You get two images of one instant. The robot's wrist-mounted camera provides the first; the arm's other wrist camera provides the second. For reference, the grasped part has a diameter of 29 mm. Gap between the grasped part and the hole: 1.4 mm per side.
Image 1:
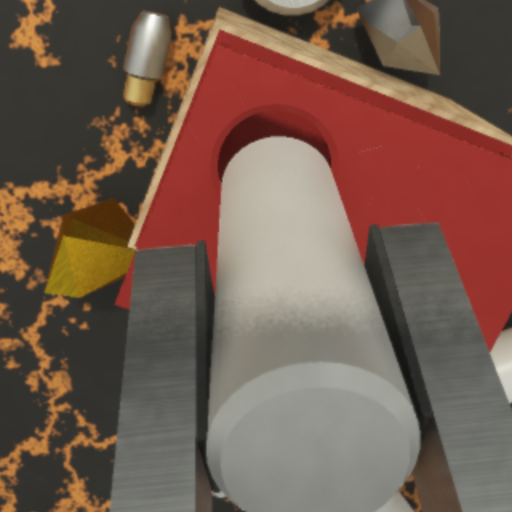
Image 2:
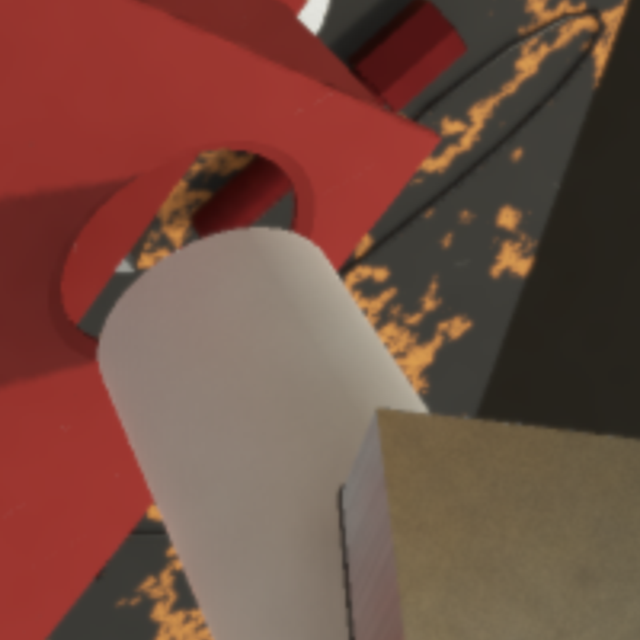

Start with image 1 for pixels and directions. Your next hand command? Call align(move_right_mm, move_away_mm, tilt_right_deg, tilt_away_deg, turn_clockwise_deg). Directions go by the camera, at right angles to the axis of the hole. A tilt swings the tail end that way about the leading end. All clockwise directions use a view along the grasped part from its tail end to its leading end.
align(0.5, -1.5, 2, -6, 0)
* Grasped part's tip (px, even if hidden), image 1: (277, 185)
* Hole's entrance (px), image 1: (274, 166)
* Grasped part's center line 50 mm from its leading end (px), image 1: (295, 317)
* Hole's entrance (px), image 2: (189, 259)
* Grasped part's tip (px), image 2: (214, 313)
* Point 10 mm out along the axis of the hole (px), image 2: (226, 314)
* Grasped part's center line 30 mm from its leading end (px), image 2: (323, 516)
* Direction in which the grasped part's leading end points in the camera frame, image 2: [-0.44, -0.62, 0.65]
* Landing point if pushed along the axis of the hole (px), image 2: (178, 260)
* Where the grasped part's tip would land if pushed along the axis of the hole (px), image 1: (274, 172)
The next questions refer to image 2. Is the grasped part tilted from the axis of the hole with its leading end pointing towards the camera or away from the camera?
Away
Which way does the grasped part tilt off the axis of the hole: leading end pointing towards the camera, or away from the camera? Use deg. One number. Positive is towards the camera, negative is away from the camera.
-4
